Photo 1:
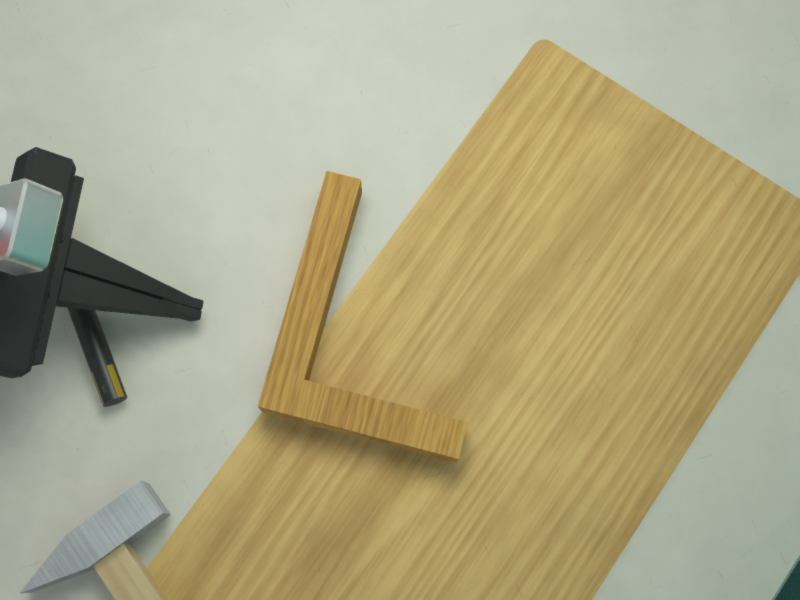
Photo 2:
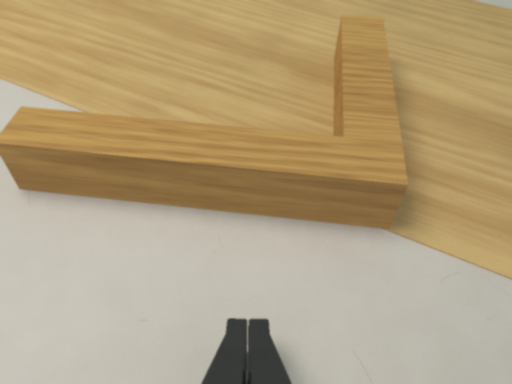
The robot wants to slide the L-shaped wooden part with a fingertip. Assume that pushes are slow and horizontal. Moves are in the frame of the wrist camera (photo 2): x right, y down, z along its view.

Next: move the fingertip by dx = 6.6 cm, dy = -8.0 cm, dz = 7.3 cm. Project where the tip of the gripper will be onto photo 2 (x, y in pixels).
[387, 120]

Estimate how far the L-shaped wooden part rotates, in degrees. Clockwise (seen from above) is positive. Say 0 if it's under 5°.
-28

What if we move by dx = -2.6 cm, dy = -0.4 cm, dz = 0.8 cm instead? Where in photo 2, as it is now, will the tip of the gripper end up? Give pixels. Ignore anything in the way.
[170, 317]

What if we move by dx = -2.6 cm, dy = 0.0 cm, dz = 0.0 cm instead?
[165, 337]

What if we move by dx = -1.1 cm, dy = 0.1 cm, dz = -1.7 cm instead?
[205, 361]
